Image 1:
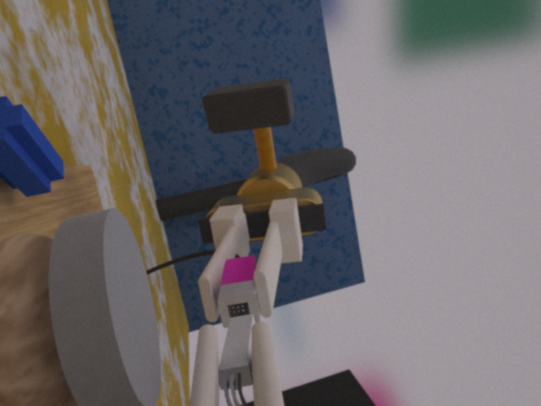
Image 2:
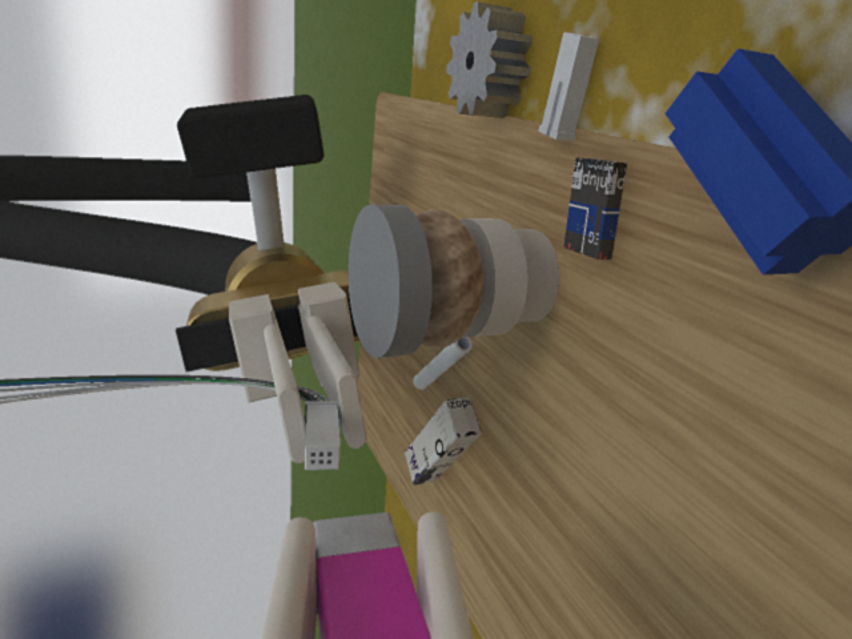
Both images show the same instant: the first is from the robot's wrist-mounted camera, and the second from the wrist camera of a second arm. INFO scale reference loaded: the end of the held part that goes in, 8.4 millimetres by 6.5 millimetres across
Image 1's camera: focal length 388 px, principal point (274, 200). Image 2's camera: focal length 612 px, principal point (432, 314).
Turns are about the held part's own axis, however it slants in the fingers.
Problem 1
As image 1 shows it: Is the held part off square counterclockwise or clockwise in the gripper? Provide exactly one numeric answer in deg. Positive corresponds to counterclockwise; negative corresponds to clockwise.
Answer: 12

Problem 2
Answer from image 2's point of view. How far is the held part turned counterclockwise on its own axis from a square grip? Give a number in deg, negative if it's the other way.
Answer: -12
